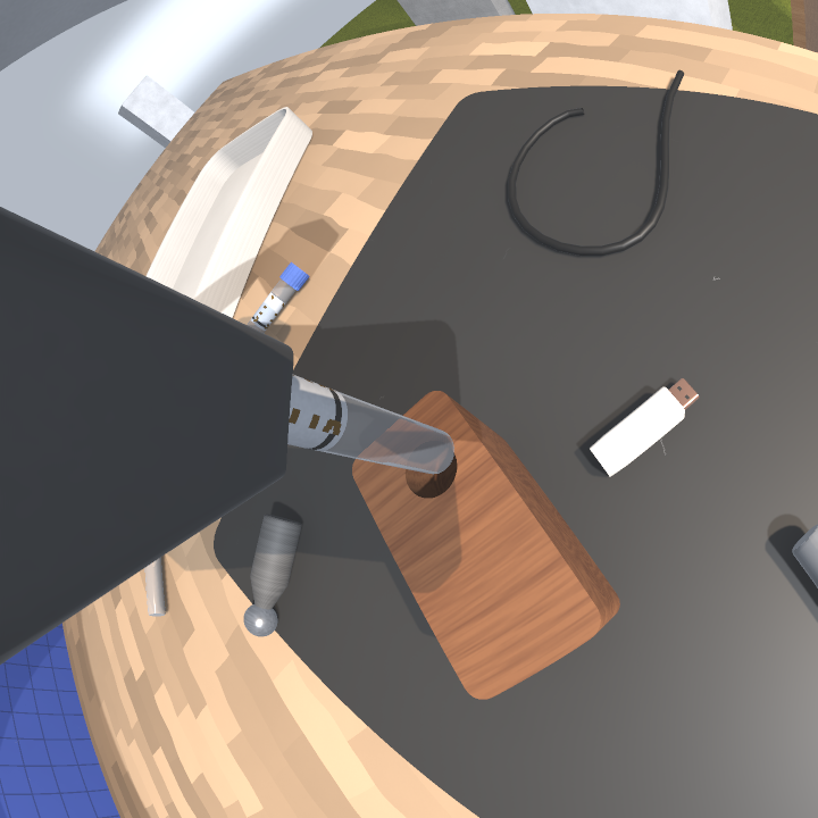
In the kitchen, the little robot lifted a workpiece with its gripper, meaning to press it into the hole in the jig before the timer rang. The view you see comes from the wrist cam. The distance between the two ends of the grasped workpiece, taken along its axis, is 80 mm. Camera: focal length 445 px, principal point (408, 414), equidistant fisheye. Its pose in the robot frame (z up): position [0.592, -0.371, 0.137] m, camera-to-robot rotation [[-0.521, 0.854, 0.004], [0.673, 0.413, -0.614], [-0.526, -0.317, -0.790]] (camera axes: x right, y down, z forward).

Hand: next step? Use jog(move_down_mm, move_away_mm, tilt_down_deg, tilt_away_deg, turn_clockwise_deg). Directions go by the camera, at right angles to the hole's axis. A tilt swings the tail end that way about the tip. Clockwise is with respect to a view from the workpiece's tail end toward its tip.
jog(4.4, -0.2, -6, 1, 0)
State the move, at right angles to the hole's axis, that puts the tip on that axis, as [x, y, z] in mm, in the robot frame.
[4.4, 0.7, 0.0]
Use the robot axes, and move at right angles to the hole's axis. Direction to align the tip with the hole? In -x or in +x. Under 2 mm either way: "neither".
+x
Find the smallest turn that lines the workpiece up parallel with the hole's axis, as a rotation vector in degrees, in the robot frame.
[2, -6, 0]
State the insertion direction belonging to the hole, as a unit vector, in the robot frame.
[0.00, 0.00, -1.00]
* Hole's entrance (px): (430, 469)
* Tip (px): (436, 452)
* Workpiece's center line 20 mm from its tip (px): (388, 438)
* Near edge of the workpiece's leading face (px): (452, 459)
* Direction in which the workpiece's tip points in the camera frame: [0.55, 0.21, 0.81]
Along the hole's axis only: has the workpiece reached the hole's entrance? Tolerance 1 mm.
Yes
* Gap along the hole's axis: 0.6 mm
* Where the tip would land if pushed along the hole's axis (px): (437, 452)
